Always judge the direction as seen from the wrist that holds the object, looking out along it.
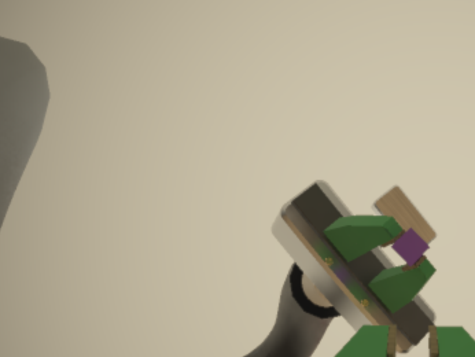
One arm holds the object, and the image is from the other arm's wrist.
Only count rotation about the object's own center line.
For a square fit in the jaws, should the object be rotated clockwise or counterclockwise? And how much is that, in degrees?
5° counterclockwise

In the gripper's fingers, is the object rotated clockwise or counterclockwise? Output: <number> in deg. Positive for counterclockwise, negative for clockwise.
-5
